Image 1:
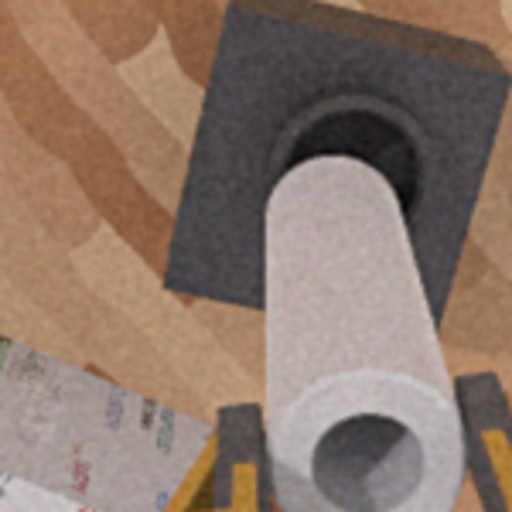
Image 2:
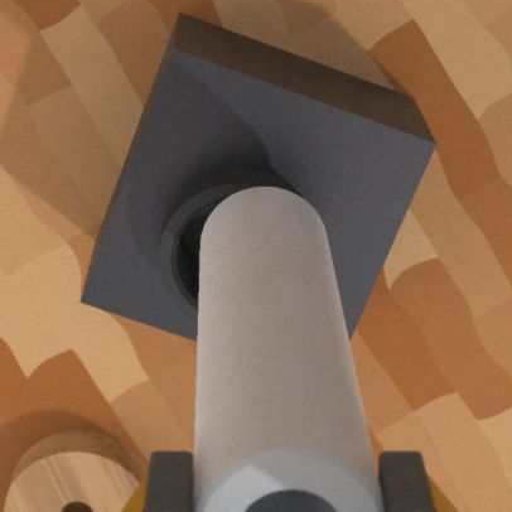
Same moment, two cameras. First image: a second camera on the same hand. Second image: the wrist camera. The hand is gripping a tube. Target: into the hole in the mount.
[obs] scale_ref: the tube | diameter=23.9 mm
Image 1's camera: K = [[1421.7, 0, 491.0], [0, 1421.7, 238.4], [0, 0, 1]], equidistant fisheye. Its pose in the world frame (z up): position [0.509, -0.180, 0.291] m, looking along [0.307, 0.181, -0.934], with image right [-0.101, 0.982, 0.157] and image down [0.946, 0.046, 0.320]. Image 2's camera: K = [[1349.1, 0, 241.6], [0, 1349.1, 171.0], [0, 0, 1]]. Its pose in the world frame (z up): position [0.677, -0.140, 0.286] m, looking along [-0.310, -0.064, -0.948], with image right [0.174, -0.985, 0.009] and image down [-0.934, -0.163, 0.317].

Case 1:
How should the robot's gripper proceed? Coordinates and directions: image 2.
Move the tube 4.8 mm left and 5.2 mm to the far side. Then guide it straight in.
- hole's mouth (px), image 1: (353, 179)
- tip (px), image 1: (332, 221)
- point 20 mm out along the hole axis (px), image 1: (360, 213)
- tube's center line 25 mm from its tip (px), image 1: (339, 268)
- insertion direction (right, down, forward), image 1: [-0.16, -0.32, 0.93]
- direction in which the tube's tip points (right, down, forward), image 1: [-0.15, -0.31, 0.94]
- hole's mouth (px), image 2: (239, 260)
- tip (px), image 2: (264, 246)
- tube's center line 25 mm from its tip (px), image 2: (269, 301)
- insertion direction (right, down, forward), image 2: [-0.01, -0.32, 0.95]
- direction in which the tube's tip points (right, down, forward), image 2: [-0.02, -0.32, 0.95]
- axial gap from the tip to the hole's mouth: 6.3 mm
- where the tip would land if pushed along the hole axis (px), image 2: (263, 234)
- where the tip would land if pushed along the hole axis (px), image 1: (331, 210)

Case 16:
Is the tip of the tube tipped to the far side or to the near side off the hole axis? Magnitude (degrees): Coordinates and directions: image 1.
0°

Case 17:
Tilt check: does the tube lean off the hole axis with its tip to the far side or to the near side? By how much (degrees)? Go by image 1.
0°
